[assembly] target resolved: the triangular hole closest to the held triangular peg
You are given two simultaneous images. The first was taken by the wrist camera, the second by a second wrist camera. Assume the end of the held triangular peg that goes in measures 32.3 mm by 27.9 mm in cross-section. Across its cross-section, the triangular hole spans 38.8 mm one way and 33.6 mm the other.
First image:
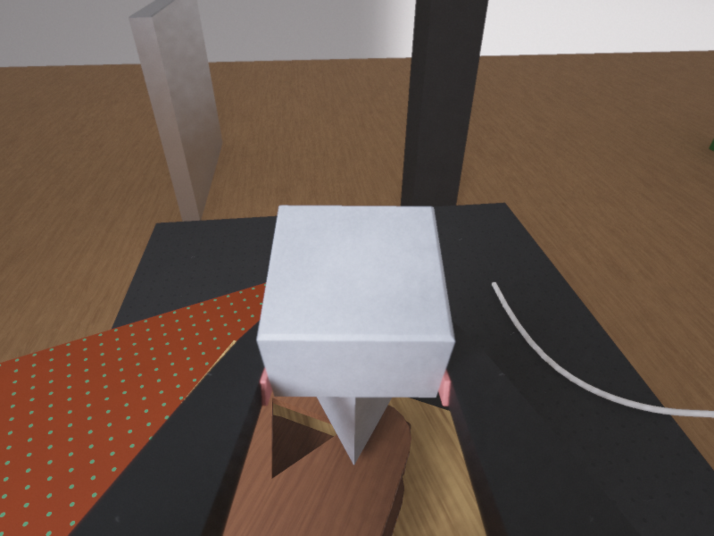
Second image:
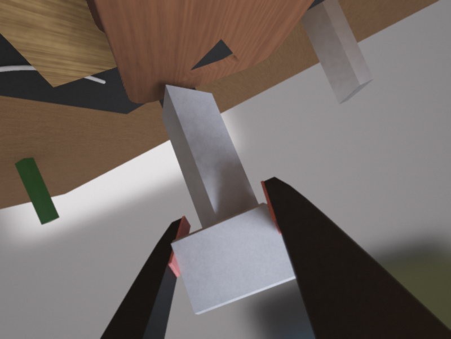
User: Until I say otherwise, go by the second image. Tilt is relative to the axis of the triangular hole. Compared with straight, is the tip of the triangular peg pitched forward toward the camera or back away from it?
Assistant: The tip is pitched back away from the camera.
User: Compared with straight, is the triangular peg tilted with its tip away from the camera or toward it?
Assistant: It's tilted with its tip away from the camera.
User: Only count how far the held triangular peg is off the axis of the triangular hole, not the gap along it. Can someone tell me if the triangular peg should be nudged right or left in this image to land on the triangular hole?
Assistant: It should be nudged right.
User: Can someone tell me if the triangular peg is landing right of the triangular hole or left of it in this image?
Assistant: It's landing left of it.
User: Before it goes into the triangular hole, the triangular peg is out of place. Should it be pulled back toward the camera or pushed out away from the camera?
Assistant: Pulled back
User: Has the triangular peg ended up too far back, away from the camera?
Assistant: Yes
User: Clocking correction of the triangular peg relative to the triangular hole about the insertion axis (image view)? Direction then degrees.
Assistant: CW 22 deg
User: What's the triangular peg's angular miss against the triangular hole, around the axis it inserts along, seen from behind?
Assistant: 22 degrees counterclockwise
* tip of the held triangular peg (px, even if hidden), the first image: [354, 419]
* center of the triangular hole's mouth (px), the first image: [298, 431]
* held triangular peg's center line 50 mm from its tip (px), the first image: [355, 361]
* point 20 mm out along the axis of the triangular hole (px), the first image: [294, 403]
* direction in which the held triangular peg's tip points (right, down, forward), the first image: [-0.01, 0.64, 0.77]
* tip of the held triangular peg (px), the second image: [179, 98]
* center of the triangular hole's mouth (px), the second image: [213, 62]
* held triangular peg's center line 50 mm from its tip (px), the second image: [213, 183]
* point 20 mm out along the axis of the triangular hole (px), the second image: [228, 96]
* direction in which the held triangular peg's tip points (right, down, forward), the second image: [-0.37, -0.90, 0.23]
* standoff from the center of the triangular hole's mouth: 9.0 mm
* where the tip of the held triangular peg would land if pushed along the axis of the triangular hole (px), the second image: [172, 83]
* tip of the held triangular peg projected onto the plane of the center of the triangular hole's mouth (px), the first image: [354, 431]
